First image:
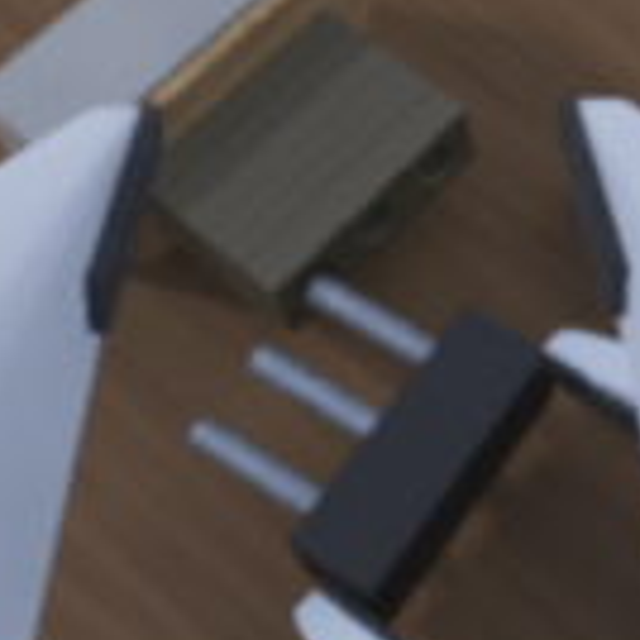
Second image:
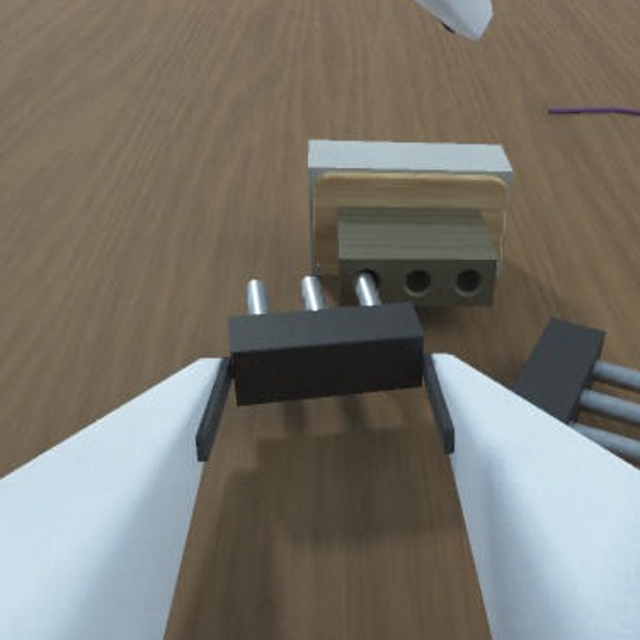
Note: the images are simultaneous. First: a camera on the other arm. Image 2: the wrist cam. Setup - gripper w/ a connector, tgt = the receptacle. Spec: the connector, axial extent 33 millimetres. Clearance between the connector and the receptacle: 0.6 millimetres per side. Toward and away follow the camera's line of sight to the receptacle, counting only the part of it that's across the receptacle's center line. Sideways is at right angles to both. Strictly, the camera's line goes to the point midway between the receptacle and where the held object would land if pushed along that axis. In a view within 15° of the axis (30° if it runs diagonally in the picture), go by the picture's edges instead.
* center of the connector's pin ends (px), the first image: [260, 359]
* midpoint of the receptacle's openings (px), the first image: [379, 221]
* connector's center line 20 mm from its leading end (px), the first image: [383, 435]
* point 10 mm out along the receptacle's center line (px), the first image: [432, 262]
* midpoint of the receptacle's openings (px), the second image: [418, 283]
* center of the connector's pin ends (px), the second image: [310, 285]
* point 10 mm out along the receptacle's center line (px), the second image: [422, 305]
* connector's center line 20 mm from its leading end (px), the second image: [322, 333]
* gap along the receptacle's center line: 3.0 mm
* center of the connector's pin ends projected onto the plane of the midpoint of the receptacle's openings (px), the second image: [310, 278]
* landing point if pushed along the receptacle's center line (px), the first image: [244, 346]
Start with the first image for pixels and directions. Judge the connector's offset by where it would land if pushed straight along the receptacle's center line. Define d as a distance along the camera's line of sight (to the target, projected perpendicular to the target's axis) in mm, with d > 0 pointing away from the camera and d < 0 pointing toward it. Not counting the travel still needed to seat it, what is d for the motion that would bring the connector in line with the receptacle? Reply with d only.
7.0
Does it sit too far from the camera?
No.
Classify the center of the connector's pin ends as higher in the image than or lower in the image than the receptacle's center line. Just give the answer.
lower
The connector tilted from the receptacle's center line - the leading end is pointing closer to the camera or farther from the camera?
closer
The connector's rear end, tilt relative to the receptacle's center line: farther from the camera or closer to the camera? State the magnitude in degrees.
1.7 degrees farther
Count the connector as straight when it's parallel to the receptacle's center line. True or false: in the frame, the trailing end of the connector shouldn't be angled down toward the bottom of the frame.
False
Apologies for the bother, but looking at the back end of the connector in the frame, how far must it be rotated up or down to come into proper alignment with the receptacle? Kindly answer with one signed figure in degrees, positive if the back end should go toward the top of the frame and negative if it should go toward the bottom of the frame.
-7.2°
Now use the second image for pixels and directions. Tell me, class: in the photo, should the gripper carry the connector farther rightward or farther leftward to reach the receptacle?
It should carry it farther rightward.
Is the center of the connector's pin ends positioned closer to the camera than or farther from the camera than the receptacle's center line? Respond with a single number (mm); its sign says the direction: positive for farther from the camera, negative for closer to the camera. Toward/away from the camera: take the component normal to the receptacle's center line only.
-3.2
